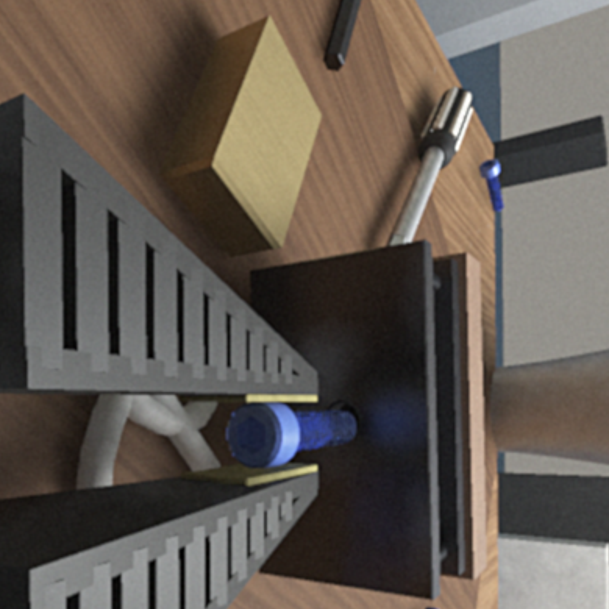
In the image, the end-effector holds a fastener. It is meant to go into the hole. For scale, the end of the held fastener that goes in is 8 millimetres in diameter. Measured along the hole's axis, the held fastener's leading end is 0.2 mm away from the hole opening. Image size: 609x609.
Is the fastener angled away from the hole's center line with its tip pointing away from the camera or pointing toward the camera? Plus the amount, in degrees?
0°
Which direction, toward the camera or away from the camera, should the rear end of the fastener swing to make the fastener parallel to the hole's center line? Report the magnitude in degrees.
0°
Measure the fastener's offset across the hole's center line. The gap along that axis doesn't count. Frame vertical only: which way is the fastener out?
Toward the bottom
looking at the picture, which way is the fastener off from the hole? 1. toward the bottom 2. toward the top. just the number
1
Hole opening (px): (341, 420)
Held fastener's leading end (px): (341, 427)
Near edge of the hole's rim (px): (357, 419)
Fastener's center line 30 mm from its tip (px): (270, 433)
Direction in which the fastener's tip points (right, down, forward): [0.51, -0.02, 0.86]
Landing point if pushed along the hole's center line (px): (342, 427)
